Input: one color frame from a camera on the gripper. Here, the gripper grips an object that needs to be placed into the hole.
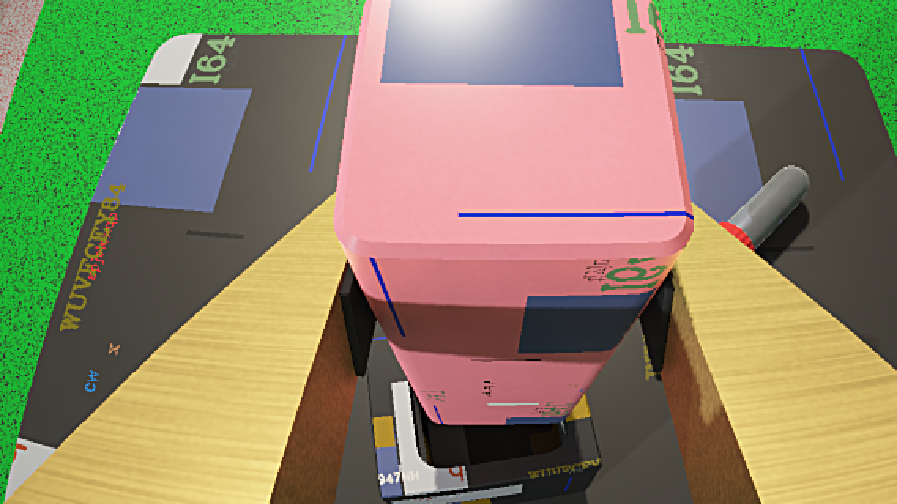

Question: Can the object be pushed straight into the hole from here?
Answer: No. Swing the object's rear end 6° to the far side, pivoting on its lower end. Turn it 8° counterclockwise, as seen from its rear end. Move the object 0.46 cm left and 0.36 cm to the near side. Then push it straight in.
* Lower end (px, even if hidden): (497, 356)
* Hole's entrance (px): (483, 391)
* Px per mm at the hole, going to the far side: 3.3
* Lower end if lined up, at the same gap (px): (480, 370)
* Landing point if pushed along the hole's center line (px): (498, 377)
